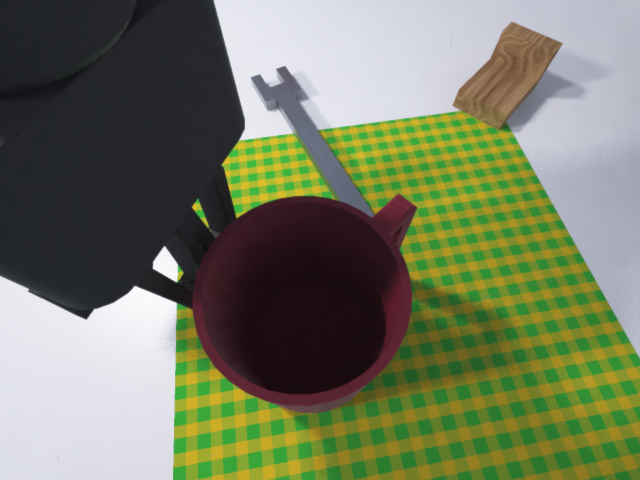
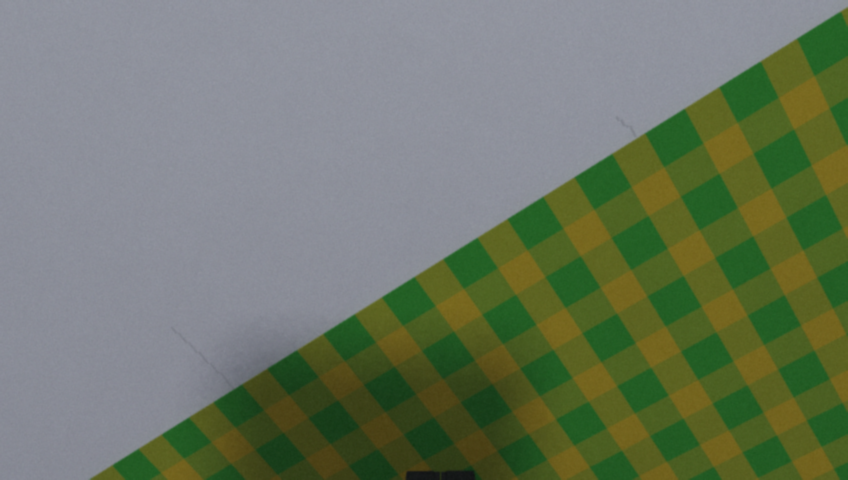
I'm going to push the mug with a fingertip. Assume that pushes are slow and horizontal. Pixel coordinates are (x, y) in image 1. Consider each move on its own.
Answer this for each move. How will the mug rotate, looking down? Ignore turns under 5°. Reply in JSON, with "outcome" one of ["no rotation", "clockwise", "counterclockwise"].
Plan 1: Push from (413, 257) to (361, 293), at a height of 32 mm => {"outcome": "no rotation"}
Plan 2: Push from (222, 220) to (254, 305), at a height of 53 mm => {"outcome": "counterclockwise"}
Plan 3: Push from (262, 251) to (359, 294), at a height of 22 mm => {"outcome": "clockwise"}
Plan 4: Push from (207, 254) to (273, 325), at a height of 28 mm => {"outcome": "counterclockwise"}
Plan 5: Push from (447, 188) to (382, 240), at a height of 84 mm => {"outcome": "no rotation"}
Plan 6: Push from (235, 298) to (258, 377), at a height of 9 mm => {"outcome": "counterclockwise"}
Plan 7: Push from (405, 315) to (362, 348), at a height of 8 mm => {"outcome": "clockwise"}
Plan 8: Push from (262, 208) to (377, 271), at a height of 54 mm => {"outcome": "clockwise"}
